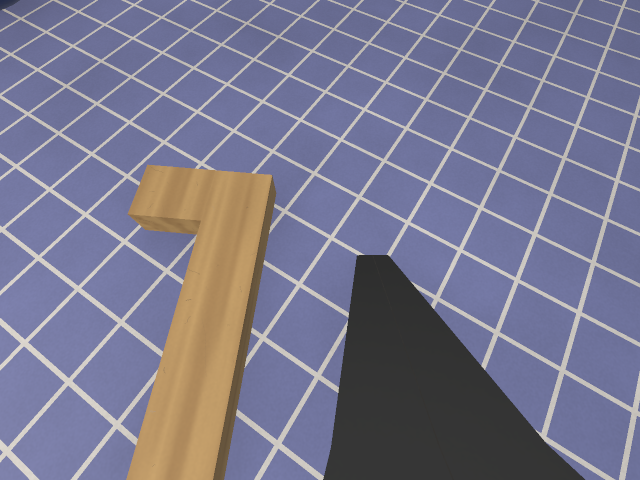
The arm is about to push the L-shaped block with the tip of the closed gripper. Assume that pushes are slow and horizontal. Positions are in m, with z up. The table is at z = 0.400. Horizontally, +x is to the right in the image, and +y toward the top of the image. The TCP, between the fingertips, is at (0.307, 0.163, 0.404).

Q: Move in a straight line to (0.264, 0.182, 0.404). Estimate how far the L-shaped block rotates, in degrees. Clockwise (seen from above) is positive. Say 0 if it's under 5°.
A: -17
